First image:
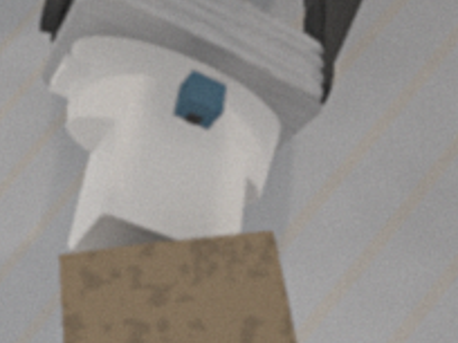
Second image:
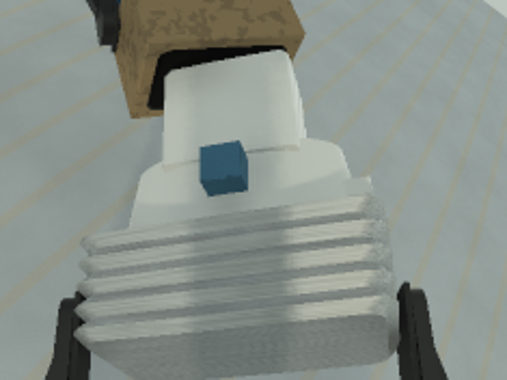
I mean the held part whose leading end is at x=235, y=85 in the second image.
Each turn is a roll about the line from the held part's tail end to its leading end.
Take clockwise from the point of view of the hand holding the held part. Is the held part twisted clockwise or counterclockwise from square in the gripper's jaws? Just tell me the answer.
counterclockwise
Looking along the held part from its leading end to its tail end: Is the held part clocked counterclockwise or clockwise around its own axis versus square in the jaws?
clockwise
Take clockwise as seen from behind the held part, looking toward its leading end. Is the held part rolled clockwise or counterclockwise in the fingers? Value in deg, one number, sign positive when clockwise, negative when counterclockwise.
-13
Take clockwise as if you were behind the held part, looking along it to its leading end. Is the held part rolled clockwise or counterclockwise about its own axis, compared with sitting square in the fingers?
counterclockwise
